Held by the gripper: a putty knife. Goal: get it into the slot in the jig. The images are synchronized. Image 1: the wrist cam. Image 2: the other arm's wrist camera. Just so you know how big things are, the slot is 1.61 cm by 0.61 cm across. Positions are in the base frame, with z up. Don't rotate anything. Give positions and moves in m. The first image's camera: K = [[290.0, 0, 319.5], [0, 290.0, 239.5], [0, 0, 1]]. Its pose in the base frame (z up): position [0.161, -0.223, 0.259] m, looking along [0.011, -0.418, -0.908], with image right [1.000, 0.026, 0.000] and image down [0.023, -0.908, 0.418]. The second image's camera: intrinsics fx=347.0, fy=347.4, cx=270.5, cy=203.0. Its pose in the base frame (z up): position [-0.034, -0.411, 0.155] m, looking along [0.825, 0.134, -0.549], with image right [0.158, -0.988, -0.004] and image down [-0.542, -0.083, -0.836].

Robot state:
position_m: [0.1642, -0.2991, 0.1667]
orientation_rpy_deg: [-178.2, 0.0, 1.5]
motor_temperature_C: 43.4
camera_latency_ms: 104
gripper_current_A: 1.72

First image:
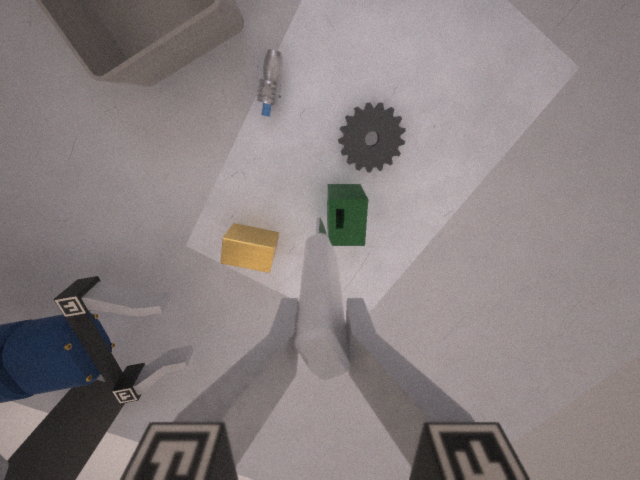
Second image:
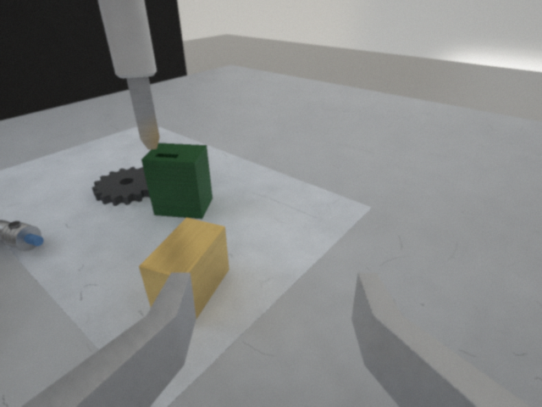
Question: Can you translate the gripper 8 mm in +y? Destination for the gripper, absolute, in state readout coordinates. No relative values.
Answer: [0.1642, -0.2911, 0.1667]
